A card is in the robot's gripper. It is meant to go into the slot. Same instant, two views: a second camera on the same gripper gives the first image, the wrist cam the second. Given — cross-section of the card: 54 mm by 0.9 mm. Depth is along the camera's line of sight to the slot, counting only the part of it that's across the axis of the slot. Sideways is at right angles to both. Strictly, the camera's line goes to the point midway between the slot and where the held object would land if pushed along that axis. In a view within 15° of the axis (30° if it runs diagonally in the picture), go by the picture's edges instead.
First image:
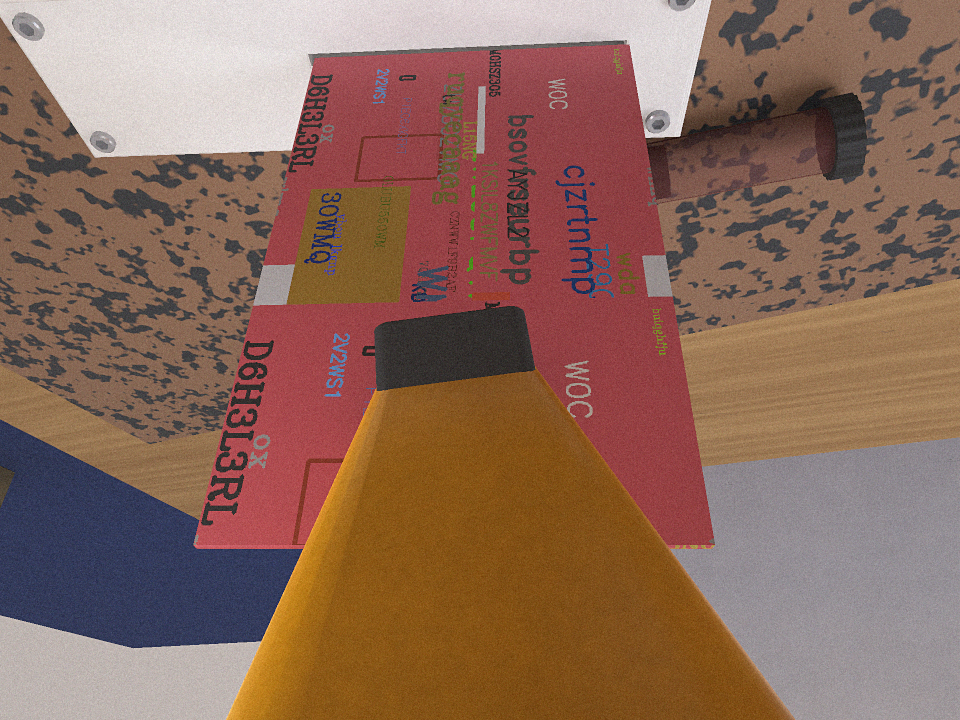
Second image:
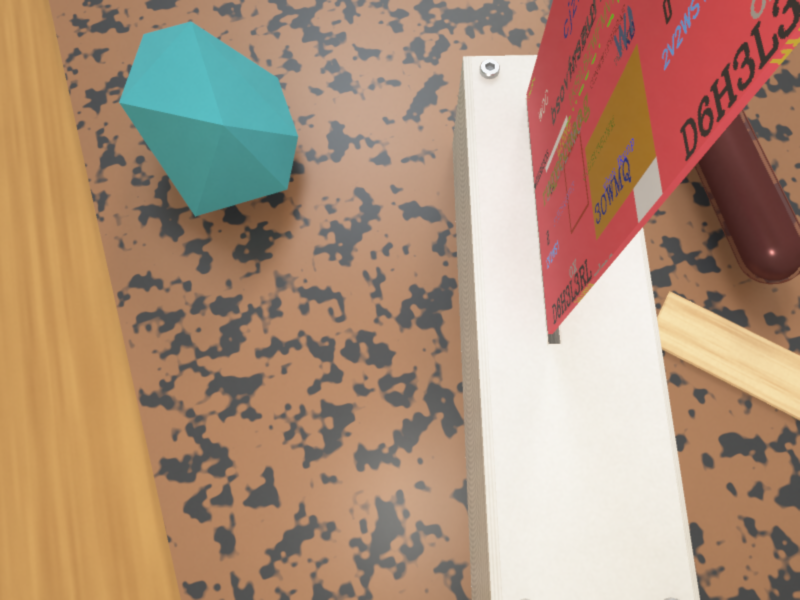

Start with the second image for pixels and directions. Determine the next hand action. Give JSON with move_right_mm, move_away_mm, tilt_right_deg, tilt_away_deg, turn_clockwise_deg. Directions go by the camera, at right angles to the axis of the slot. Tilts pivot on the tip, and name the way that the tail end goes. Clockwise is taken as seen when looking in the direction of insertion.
{"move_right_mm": 1.3, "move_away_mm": -0.3, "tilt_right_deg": 0, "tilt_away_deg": 0, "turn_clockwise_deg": 0}
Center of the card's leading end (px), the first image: (470,52)
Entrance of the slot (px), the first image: (465,54)
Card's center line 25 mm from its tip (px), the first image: (465,150)
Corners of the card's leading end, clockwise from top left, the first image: (322,56), (620,43), (620,48), (324,61)
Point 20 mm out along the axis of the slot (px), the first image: (462,129)
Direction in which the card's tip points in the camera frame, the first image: [0.02, -0.84, 0.54]
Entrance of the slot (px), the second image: (542,212)
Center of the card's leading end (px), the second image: (538,205)
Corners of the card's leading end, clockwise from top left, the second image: (526,100), (530,99), (551,326), (547,327)
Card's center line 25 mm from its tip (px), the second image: (569,134)
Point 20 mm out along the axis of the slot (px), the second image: (566,159)
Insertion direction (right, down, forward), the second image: [0.01, 0.32, 0.95]
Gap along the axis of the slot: 0.0012 m
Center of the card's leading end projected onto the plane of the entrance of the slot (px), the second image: (537,208)
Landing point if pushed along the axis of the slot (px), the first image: (470,48)
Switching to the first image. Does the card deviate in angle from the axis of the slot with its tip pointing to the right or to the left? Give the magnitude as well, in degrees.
0°
